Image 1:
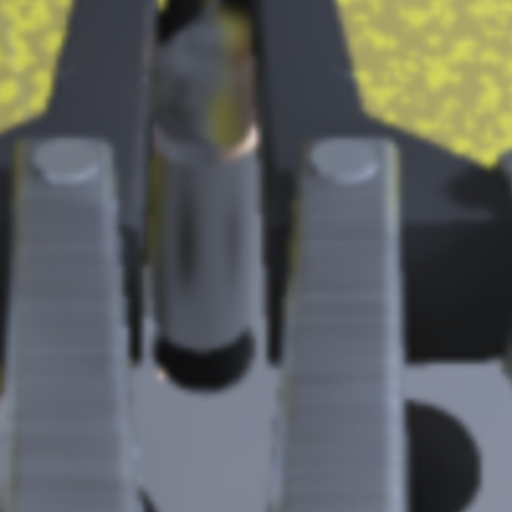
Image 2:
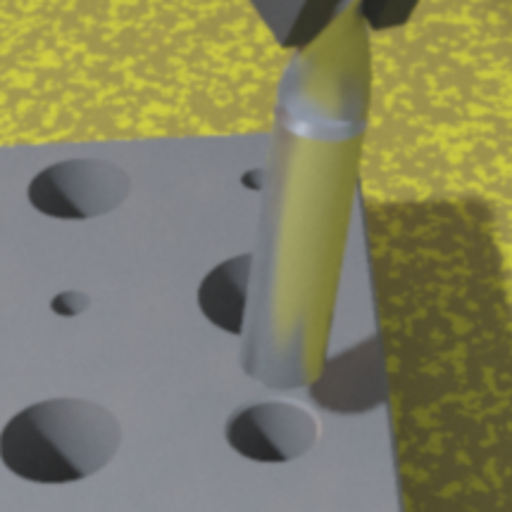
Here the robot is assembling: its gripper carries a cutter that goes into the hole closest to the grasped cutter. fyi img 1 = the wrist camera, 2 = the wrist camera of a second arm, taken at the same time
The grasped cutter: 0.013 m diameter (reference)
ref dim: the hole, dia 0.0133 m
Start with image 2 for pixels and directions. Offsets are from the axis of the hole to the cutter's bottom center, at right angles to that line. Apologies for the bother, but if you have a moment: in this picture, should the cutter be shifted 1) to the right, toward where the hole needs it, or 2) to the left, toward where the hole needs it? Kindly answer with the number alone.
2
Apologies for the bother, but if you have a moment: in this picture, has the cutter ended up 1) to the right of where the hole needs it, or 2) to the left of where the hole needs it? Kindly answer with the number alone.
1
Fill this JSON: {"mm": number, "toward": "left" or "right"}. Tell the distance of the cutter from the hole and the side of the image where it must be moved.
{"mm": 1.4, "toward": "left"}
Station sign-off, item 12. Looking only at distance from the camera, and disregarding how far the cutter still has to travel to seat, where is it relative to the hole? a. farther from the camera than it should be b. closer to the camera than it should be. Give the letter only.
a
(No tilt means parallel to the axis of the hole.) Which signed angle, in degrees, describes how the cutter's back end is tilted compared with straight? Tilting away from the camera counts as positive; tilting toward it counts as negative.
+3°
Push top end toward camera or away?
toward
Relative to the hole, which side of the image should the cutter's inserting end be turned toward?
Right
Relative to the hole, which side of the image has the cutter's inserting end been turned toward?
Left
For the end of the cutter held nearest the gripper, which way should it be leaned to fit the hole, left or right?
left
